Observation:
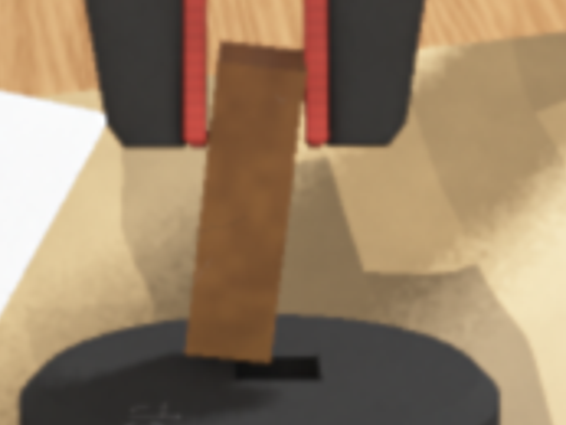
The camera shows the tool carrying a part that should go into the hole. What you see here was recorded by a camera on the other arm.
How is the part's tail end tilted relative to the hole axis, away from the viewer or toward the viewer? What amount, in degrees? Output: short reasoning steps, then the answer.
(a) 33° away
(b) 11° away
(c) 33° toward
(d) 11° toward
If it were straight, the part would be seen about 75° from end-on
It's seen about 64° from end-on
Its tail end leans 75 - 64 = 11° toward the viewer, so its tip points away from the viewer
So: d
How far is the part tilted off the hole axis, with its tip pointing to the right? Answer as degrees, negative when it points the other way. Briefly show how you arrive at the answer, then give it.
Tip at (228, 339)
20 mm back along its center line: (254, 121)
If it were straight, that would be at (226, 111)
The difference has a component of 28.0 px to the right
At about 11.89 px/mm, that's 28.0 / 11.89 = 2.4 mm
Its tail end leans asin(2.4 / 20) = 7° that way, so its tip points to the left
So: -7
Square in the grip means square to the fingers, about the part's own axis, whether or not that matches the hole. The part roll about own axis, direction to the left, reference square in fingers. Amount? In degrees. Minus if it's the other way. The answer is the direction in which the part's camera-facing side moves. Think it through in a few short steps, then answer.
Across its tip, its midline runs from (187, 334) to (270, 343)
Square in the fingers, that would run from (187, 335) to (270, 343)
So it's rolled about 1° to the left
So: +1
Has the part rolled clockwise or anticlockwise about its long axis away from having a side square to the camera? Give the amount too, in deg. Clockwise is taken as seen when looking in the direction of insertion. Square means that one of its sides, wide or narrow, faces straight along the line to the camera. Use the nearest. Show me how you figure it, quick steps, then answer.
Across its tip, its midline runs from (187, 334) to (270, 343)
Square to the camera, that would run from (187, 334) to (270, 344)
So it's rolled about 1° anticlockwise
So: anticlockwise, 1°
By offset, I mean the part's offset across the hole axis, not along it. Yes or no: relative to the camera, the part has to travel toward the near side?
Yes
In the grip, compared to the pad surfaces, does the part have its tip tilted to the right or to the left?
left
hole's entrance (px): (276, 367)
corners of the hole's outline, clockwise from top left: (233, 356), (318, 355), (322, 380), (231, 380)
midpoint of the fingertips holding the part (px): (256, 146)
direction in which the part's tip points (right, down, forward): [-0.12, 0.94, 0.31]
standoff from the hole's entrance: 1.9 mm
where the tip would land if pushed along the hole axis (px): (229, 361)
